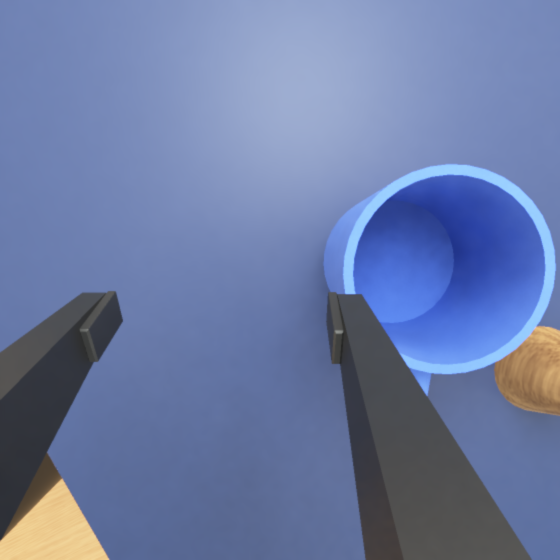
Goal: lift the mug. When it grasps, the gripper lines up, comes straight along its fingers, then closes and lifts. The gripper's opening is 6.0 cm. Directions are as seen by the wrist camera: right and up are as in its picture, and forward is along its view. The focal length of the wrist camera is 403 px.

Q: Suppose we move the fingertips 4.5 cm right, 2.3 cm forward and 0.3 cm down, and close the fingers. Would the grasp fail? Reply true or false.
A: true
